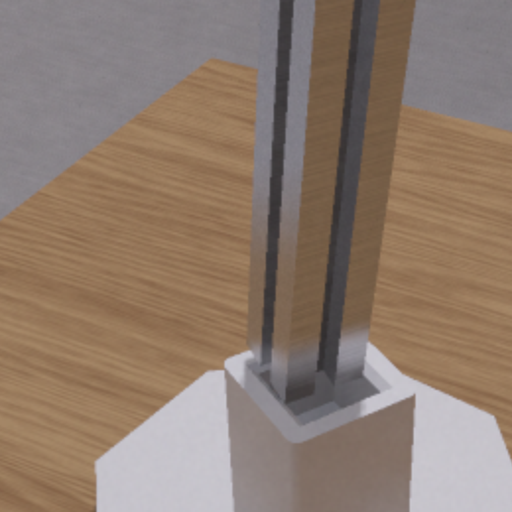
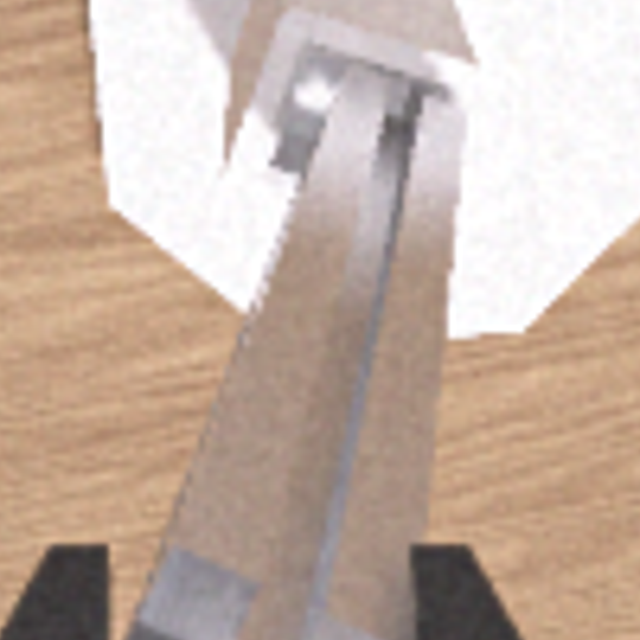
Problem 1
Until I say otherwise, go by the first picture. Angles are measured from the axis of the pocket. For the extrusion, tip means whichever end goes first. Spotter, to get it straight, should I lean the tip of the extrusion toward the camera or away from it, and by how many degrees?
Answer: Toward the camera, 8°

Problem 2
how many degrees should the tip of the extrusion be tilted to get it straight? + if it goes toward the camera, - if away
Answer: +8°

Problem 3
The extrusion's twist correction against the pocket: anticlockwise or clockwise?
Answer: The twist correction is anticlockwise.

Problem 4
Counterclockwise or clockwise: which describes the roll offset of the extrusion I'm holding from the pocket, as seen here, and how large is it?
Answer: Clockwise, 3°.

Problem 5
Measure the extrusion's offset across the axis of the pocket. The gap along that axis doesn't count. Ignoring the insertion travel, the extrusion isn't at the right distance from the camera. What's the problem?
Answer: It's too far from the camera.

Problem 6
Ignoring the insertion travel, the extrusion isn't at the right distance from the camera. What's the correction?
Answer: Bring it closer to the camera.

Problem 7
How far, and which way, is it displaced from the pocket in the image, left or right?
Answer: 3.4 mm left

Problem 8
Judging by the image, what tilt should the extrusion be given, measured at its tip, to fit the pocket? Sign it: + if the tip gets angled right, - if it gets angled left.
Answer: 4°

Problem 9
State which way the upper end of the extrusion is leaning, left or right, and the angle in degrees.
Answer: Right, 4 degrees

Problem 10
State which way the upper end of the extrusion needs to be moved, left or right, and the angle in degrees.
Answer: Left, 4 degrees
